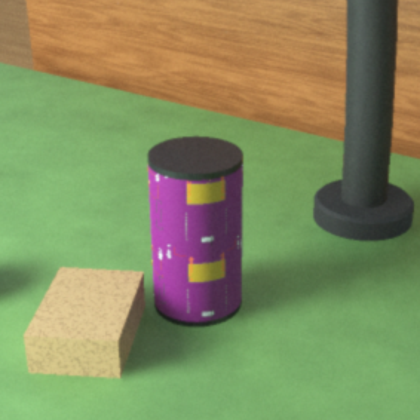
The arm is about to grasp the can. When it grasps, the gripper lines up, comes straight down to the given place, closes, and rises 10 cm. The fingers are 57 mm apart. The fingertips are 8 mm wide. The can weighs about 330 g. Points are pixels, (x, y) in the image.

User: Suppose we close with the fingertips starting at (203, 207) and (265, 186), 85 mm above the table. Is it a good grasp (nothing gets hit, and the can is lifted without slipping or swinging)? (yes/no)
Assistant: no
